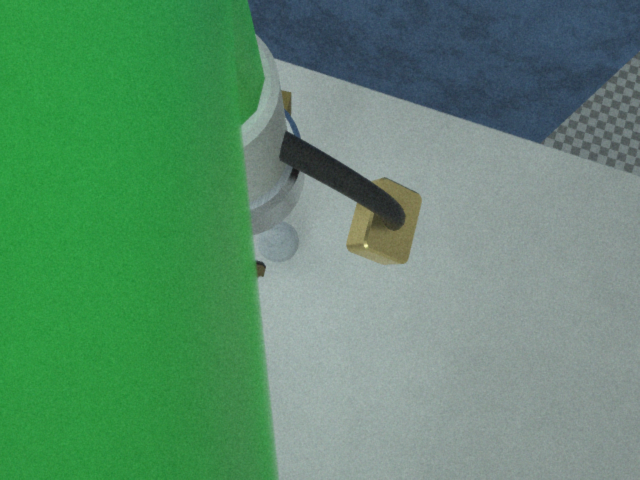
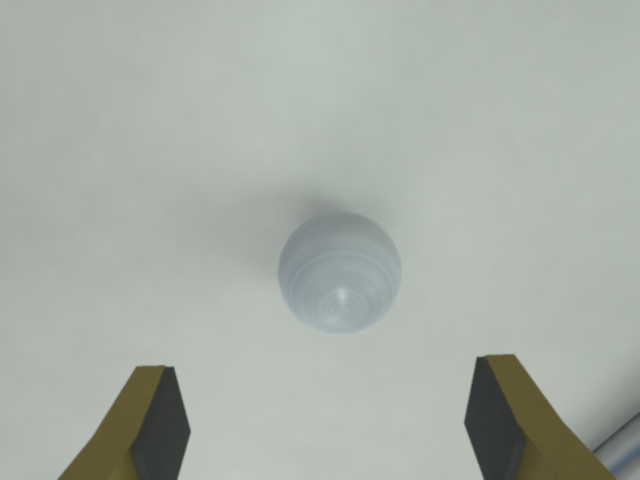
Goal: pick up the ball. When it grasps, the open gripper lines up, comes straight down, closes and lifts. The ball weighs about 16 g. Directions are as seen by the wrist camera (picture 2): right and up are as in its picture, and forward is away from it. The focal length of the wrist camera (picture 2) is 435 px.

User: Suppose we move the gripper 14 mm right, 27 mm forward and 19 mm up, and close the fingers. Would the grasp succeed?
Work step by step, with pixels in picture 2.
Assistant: Open fingertips: (258, 301) and (484, 294)
Their height above the table: 22 mm
Way in: clear.
The fingers overlap it by 15 mm from their tips.
Width at the pads: 35 mm
Once gripped, the pads press on it about 10° from head-on.
Weight: about 16 g
Center of mass: (339, 272), 7 mm horizontally from the middle of where it's gripped
The pads can hold that.
Answer: Yes.
